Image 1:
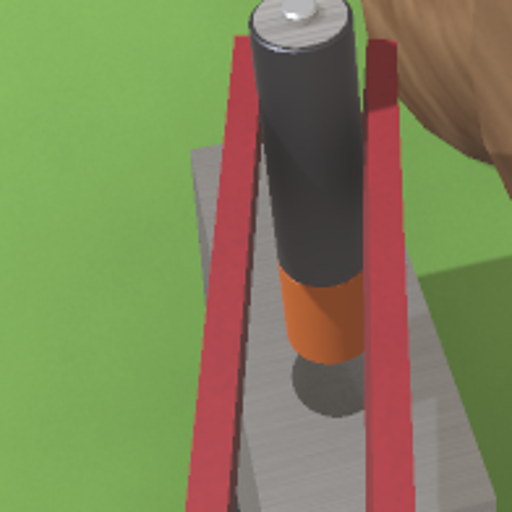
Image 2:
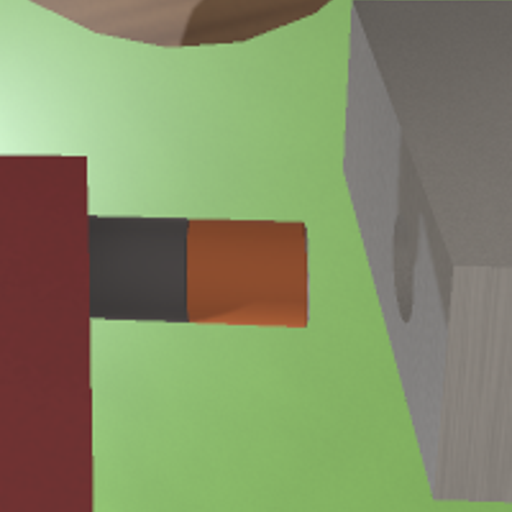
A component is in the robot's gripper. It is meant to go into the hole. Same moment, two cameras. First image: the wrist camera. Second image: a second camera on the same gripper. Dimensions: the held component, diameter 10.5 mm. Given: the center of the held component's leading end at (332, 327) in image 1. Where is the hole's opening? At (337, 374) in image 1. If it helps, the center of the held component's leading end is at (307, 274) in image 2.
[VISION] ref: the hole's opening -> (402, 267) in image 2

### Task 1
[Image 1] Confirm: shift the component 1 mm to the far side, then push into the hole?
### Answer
No. Swing the component's back end 3 degrees right and 4 degrees to the near side, pivoting on its tip. Then make that move, and slide it straight in.
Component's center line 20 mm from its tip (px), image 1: (318, 196)
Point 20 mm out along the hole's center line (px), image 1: (334, 260)
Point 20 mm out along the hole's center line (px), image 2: (206, 263)
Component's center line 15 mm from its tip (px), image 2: (161, 269)
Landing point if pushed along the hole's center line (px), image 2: (403, 276)
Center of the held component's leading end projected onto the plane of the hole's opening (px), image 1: (333, 380)
